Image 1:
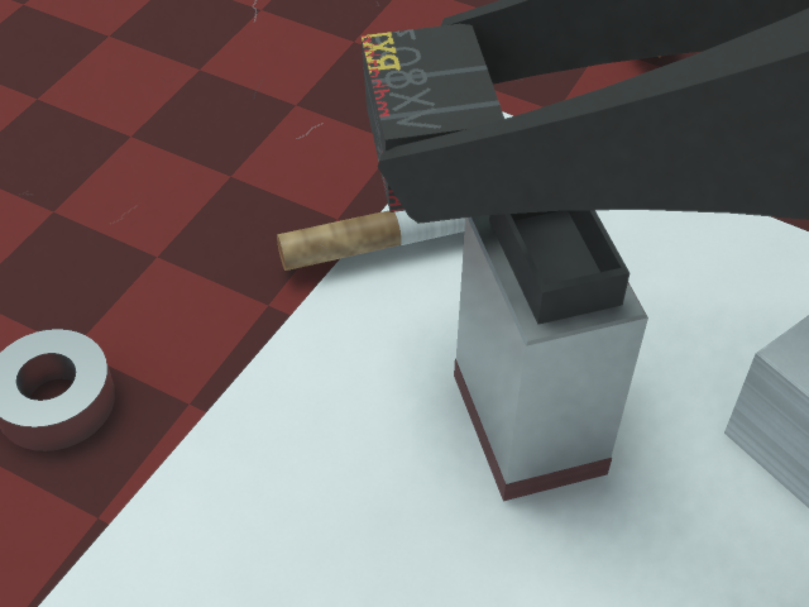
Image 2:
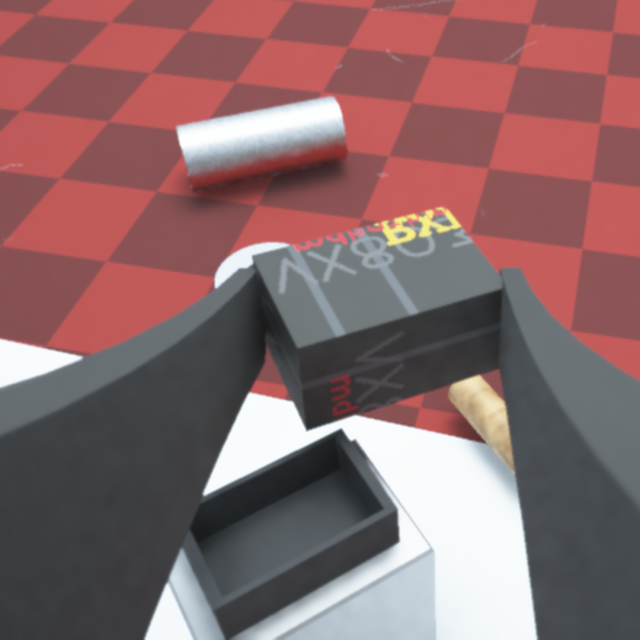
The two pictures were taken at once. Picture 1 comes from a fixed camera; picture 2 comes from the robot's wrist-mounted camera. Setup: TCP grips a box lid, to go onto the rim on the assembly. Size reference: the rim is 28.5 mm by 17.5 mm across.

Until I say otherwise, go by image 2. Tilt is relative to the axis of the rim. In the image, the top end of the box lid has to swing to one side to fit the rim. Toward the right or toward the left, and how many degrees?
Toward the left, 3°

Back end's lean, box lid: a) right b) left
a

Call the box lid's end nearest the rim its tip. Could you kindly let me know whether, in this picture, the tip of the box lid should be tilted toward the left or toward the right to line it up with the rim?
The tip should be tilted toward the right.

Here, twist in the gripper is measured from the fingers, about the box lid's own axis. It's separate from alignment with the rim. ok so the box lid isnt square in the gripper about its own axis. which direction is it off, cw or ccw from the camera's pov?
ccw

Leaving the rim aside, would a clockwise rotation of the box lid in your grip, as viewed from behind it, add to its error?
No

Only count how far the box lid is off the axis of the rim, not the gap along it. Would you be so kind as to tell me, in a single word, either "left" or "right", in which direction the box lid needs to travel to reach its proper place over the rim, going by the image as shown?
left

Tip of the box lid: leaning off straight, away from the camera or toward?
Toward

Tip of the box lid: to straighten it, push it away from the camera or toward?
Away

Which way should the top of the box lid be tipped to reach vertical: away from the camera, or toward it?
toward

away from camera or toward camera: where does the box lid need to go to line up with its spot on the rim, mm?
toward camera, 25.9 mm

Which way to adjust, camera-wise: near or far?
Near.

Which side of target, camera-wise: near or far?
Far.

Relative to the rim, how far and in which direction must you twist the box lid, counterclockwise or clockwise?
Twist it 7° counterclockwise.

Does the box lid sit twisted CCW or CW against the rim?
It sits twisted 7° CW.

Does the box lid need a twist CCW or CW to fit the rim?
It needs a 7° twist CCW.
